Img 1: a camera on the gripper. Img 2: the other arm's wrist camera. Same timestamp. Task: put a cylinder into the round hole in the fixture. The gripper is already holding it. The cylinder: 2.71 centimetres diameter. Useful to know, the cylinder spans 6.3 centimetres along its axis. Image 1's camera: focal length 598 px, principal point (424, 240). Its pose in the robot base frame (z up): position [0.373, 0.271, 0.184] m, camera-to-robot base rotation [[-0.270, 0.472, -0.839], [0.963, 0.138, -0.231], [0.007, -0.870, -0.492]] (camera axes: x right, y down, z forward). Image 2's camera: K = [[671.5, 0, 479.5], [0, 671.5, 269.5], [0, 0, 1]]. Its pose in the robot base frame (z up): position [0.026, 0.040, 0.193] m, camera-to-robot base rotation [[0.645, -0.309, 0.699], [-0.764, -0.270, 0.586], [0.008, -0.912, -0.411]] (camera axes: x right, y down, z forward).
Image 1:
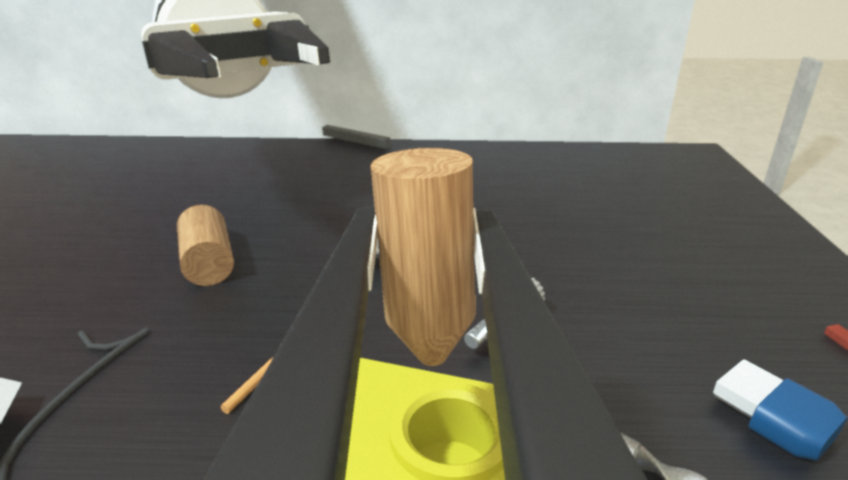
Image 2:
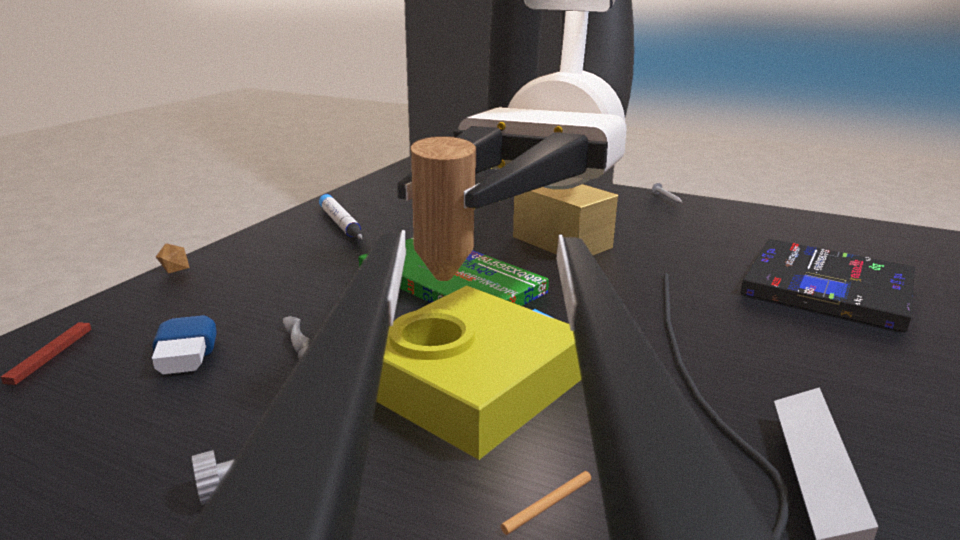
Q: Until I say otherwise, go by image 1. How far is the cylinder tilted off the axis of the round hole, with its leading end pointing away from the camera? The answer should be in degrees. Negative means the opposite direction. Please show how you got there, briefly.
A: If it were straight, the cylinder would be seen about 49° from end-on
It's seen about 54° from end-on
Its top leans 54 - 49 = 5° further from the camera, so its leading end points nearer to the camera
Final answer: -5
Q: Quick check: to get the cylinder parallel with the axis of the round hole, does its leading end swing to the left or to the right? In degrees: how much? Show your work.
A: Leading end at (432, 358)
50 mm back along its center line: (424, 208)
If it were straight, that would be at (435, 214)
The difference has a component of 11.9 px to the left
At about 3.66 px/mm, that's 11.9 / 3.66 = 3.3 mm
Its top leans asin(3.3 / 50) = 4° that way, so its leading end points to the right
Final answer: Left, 4 deg
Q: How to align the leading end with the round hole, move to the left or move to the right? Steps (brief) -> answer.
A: Leading end at (432, 358), round hole at (451, 424)
Gap along the axis ≈ 29.2 mm
Pushed straight in, it lands at (431, 425)
Its miss has a component of 19.9 px to the left
Scale that way ≈ 2.99 px/mm
Offset = 19.9 / 2.99 = 6.7 mm
Final answer: Right
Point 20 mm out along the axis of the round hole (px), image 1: (453, 379)
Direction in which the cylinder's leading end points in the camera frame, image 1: [0.05, 0.91, 0.41]
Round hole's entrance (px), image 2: (432, 328)
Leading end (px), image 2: (443, 276)
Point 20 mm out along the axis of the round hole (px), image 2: (431, 291)
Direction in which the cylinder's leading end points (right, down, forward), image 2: [-0.03, 0.86, 0.51]
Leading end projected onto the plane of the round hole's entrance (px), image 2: (444, 331)
